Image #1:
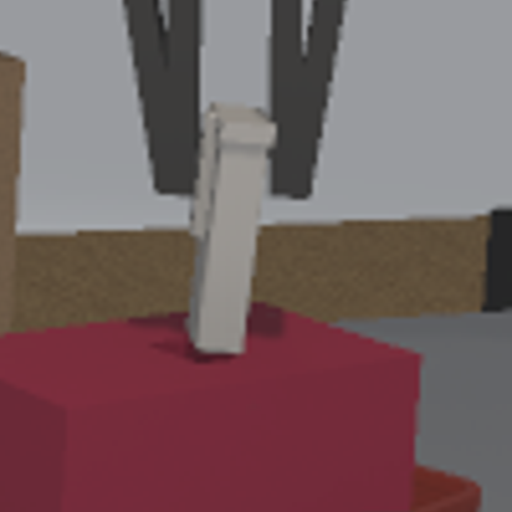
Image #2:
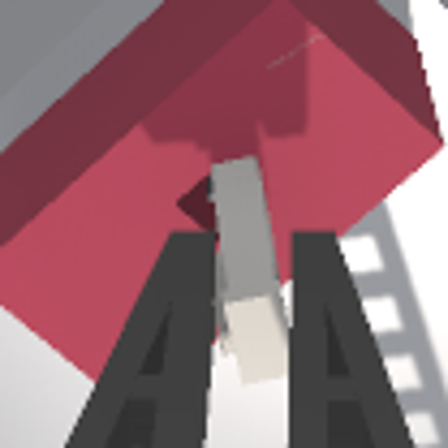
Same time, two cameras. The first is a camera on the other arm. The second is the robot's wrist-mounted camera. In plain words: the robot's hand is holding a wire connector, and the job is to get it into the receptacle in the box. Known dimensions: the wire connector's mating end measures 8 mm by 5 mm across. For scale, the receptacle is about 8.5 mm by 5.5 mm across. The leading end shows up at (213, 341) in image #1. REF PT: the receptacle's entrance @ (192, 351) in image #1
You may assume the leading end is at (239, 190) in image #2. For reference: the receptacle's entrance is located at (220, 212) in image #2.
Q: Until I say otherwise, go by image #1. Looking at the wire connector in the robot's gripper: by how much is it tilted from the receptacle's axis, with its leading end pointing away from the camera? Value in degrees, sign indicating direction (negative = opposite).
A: +3

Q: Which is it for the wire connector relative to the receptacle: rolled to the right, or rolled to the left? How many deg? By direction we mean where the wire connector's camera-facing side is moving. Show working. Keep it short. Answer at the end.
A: Across its leading end, its midline runs from (190, 339) to (237, 344)
Matched to the receptacle, that would run from (195, 344) to (231, 339)
So it's rolled about 34° to the left
=> Left, 34 deg

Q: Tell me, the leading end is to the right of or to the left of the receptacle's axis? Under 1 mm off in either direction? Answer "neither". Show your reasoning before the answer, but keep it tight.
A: Leading end at (213, 341), receptacle at (192, 351)
Gap along the axis ≈ 0.5 mm
Pushed straight in, it lands at (213, 346)
Its miss has a component of 20.9 px to the right
Scale that way ≈ 9.58 px/mm
Offset = 20.9 / 9.58 = 2.2 mm
=> Right

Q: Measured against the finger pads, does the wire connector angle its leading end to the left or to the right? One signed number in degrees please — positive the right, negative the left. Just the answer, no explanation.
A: -7

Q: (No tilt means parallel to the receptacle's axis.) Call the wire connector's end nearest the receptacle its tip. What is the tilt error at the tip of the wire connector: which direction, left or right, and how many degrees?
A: Left, 3°

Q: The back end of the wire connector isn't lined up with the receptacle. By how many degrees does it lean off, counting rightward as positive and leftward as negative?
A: +3°

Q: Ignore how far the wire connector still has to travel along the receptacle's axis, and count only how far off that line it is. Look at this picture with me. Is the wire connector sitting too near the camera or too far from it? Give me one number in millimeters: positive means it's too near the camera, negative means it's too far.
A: -2.8 mm

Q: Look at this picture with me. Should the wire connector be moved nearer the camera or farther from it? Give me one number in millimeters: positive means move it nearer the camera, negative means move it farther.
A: +2.8 mm
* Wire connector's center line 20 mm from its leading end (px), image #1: (237, 158)
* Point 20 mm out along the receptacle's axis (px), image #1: (204, 162)
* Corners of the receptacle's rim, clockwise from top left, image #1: (145, 344), (185, 338), (239, 358), (199, 364)
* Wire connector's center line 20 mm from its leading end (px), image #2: (257, 308)
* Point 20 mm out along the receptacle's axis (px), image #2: (222, 323)
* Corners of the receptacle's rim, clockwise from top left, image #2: (174, 203), (210, 171), (267, 220), (230, 252)
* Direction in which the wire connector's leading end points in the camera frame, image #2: [-0.06, -0.36, 0.93]
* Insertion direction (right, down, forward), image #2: [0.00, -0.32, 0.95]
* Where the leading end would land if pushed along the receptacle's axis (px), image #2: (239, 188)
